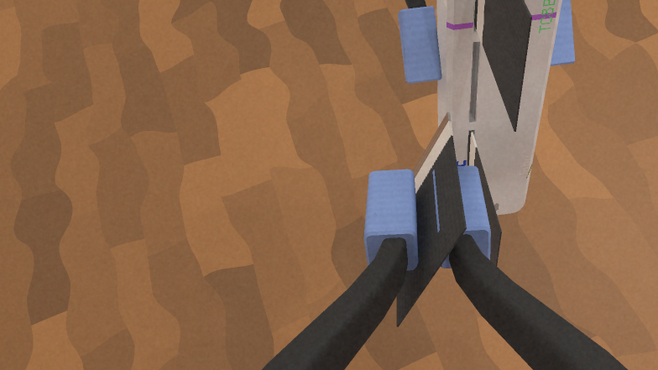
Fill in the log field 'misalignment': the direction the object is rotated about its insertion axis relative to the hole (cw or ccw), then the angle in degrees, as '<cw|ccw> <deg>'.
cw 29
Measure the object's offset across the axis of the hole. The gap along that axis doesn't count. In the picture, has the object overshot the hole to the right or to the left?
It has overshot to the left.
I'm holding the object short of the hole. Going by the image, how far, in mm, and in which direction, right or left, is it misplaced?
17.5 mm, left
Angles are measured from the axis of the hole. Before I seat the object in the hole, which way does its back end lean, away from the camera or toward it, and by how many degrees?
Toward the camera, by 15 degrees.
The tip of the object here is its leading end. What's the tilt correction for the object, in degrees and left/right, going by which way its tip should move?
3° left
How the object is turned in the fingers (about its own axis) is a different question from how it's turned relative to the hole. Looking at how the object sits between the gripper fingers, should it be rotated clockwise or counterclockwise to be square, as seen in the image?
Counterclockwise
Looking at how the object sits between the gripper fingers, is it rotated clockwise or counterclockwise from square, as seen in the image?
Clockwise
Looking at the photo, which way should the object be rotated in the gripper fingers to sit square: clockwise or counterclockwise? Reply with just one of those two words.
counterclockwise
